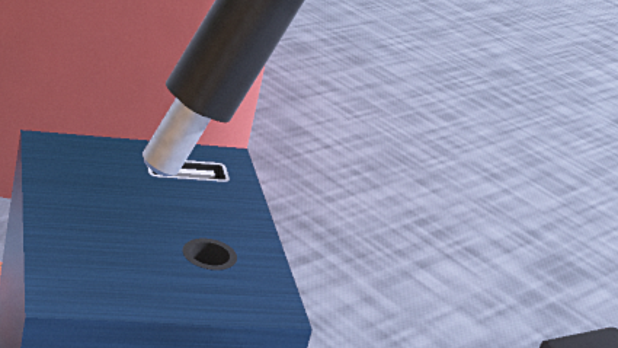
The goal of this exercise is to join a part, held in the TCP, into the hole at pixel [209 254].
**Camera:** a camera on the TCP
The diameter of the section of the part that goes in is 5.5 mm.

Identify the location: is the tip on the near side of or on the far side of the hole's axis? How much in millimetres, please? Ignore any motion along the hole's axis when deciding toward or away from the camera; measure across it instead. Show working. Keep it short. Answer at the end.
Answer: Tip at x=157, y=168, hole at x=209, y=254
Gap along the axis ≈ 18.5 mm
Pushed straight in, it lands at x=135, y=281
Its miss has a component of 41.3 px to the near side
Scale that way ≈ 3.87 px/mm
Offset = 41.3 / 3.87 = 10.7 mm
Answer: Near side, 10.7 mm
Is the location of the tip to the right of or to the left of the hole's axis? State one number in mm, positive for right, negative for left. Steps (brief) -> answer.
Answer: Tip at x=157, y=168, hole at x=209, y=254
Gap along the axis ≈ 18.5 mm
Pushed straight in, it lands at x=135, y=281
Its miss has a component of 67.3 px left
Scale that way ≈ 6.89 px/mm
Offset = 67.3 / 6.89 = 9.8 mm
Answer: -9.8
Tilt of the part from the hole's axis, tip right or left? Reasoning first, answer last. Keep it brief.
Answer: Tip at x=157, y=168
20 mm back along its center line: x=232, y=44
If it were straight, that would be at x=182, y=34
The difference has a component of 51.1 px right
At about 7.64 px/mm, that's 51.1 / 7.64 = 6.7 mm
Its top leans asin(6.7 / 20) = 20° that way, so its tip points left
Answer: Left
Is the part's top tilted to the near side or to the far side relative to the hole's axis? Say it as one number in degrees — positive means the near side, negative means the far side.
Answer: -9
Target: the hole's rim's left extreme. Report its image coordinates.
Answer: x=189, y=250
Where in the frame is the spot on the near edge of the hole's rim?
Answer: x=208, y=265
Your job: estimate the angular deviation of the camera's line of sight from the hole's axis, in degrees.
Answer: 58°
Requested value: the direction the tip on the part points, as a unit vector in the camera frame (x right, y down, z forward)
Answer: [-0.52, 0.84, 0.18]
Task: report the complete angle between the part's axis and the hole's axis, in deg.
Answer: 22°
